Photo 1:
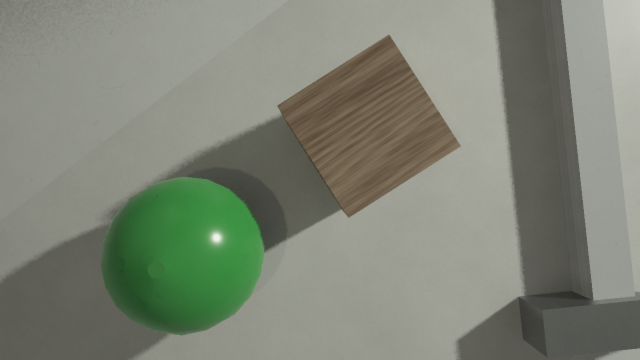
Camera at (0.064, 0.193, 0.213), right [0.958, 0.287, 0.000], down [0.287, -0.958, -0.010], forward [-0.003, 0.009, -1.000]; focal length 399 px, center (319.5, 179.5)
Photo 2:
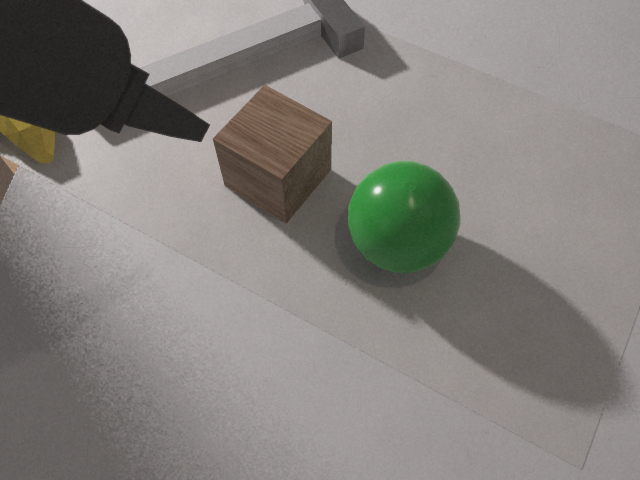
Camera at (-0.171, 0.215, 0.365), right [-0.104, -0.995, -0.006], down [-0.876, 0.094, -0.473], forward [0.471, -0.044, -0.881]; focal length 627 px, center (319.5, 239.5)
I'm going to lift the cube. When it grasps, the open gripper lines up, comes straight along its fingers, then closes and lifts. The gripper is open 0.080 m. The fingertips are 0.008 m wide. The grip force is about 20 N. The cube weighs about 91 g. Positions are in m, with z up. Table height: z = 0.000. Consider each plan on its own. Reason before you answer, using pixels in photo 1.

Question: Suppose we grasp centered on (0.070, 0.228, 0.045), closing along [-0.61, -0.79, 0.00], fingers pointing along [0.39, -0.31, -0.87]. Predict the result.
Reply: Open fingertips: (279, 162) and (433, 52)
Their height above the table: 0.045 m
Way in: clear.
The fingers overlap it by 0.012 m from their tips.
Width at the pads: 0.053 m
Once gripped, the pads press on it head-on.
Weight: about 91 g
Center of mass: (362, 134)
The pads can hold that.
Answer: It's held firmly, and lifts cleanly.

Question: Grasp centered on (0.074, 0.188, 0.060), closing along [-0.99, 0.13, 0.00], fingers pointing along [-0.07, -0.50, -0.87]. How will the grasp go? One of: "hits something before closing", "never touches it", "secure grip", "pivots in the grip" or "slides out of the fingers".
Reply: Open fingertips: (246, 160) and (437, 246)
Their height above the table: 0.060 m
Way in: clear.
Between the pads: nothing. They close 0.006 m short of it.
Answer: never touches it
